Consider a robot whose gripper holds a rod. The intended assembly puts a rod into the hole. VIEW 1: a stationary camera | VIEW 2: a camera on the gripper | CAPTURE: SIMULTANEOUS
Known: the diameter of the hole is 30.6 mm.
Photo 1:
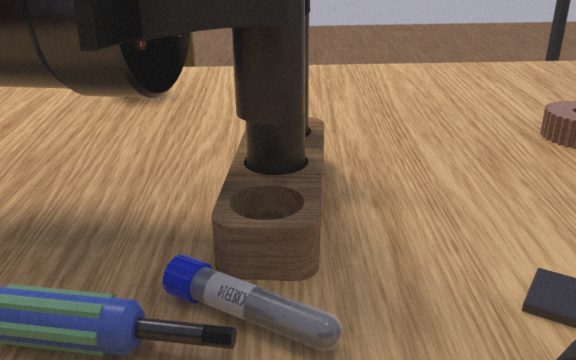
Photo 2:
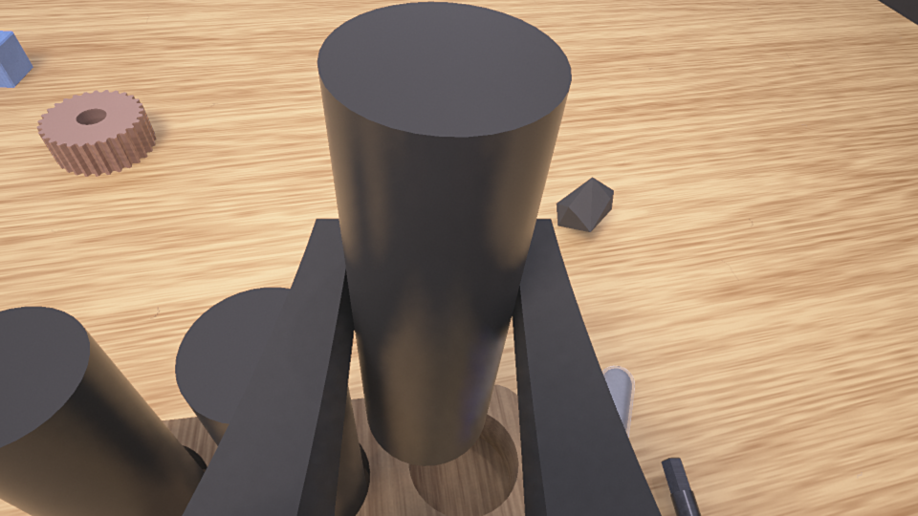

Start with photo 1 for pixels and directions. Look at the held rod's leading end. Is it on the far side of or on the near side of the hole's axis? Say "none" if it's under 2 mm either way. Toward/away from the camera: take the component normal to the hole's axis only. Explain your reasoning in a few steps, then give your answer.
Photo 1: tip at (270, 112), hole at (266, 201)
Photo 2: tip at (426, 405), hole at (463, 459)
Let g be the gap along the axis, d the offset away from photo 1's camera, and s the offset to the right in photo 1
s ≈ 2.3 mm
In photo 1 it looks 35.7 mm out along the axis: 0.89 g + 0.46 d = 35.7
In photo 2 it looks -10.7 mm across the axis (right is positive): -0.89 d - 0.46 s = -10.7
Solving: g = 34.5 mm, d = 10.8 mm
=> far side
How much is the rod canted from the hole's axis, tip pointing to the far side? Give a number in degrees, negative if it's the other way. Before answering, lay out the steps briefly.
If it were straight, the rod would be seen about 71° from end-on
It's seen about 71° from end-on
Its back end leans 71 - 71 = 0°
=> 0
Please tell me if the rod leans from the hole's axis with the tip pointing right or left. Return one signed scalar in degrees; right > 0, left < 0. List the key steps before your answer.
Tip at (270, 112)
30 mm back along its center line: (268, 36)
If it were straight, that would be at (268, 36)
The difference has a component of 0.0 px right
At about 2.66 px/mm, that's 0.0 / 2.66 = 0.0 mm
Its back end leans asin(0.0 / 30) = 0° that way
=> 0
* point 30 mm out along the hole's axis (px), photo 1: (264, 132)
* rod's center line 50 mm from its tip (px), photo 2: (434, 265)
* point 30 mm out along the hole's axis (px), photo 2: (473, 413)
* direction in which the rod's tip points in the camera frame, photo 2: [-0.06, 0.65, 0.76]
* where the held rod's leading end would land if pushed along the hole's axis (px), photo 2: (423, 461)
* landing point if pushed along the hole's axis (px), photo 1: (272, 189)
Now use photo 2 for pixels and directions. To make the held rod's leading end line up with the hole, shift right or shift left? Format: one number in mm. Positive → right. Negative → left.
10.9
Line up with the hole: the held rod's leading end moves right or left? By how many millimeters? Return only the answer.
right, 10.9 mm
